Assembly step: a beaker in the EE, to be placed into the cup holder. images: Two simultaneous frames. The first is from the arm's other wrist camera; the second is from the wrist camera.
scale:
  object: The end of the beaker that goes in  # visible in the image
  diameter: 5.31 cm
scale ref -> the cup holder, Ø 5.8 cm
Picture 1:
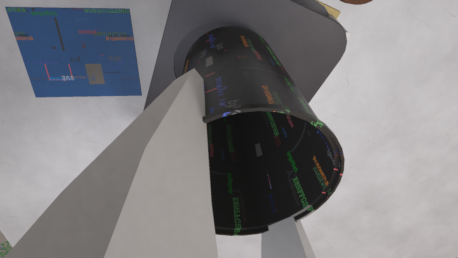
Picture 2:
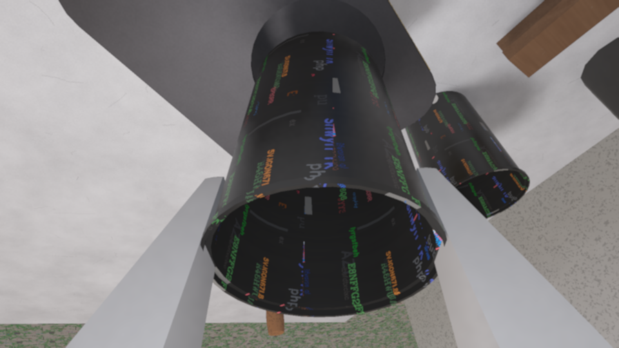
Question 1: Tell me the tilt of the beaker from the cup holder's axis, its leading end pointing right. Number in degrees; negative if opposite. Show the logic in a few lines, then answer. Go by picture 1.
Leading end at (230, 72)
50 mm back along its center line: (239, 125)
If it were straight, that would be at (231, 128)
The difference has a component of 8.4 px right
At about 2.29 px/mm, that's 8.4 / 2.29 = 3.7 mm
Its rear end leans asin(3.7 / 50) = 4° that way, so its leading end points left
Final answer: -4
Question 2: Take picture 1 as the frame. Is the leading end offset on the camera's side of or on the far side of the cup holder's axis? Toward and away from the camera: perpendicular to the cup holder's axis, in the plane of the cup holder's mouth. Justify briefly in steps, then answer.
Picture 1: leading end at (230, 72), cup holder at (221, 69)
Picture 2: leading end at (318, 92), cup holder at (318, 68)
Let g be the gap along the axis, d the offset away from picture 1's camera, and s the offset to the right in picture 1
s ≈ 5.3 mm
In picture 1 it looks 1.4 mm out along the axis: 0.48 g + 0.88 d - 0.03 s = 1.4
In picture 2 it looks 9.6 mm out along the axis: 0.42 g - 0.51 d + 0.75 s = 9.6
Solving: g = 9.4 mm, d = -3.3 mm
Final answer: camera's side
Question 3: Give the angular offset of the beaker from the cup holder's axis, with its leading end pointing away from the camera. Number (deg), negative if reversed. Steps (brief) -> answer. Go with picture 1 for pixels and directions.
If it were straight, the beaker would be seen about 29° from end-on
It's seen about 28° from end-on
Its rear end leans 29 - 28 = 1° towards the camera, so its leading end points away from the camera
Final answer: 1
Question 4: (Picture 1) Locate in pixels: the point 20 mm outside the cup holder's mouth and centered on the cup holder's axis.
(220, 86)
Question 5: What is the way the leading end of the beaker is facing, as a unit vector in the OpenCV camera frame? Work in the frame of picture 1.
[-0.09, -0.62, 0.78]
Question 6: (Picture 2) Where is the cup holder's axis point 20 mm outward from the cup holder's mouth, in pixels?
(319, 91)
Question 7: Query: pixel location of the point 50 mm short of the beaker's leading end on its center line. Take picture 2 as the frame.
(321, 176)
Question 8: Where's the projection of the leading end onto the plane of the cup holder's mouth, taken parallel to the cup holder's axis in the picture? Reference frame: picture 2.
(318, 81)
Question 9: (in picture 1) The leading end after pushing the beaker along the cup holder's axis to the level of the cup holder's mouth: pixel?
(229, 64)
